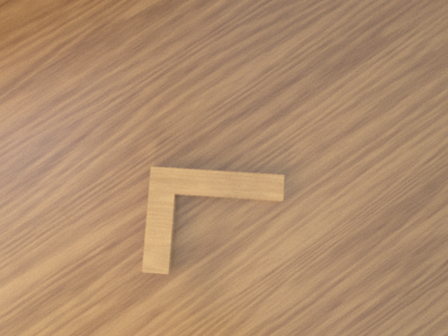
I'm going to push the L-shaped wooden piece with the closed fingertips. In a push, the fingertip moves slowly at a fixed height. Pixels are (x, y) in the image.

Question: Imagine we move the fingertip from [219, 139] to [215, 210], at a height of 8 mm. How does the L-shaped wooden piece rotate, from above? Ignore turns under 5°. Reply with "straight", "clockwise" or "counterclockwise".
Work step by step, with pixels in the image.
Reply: In the image, it goes mostly down.
The center of mass is at [195, 201].
The push's line passes right of the center of mass.
Pushing down, right of the center of mass, turns it clockwise.
Answer: clockwise
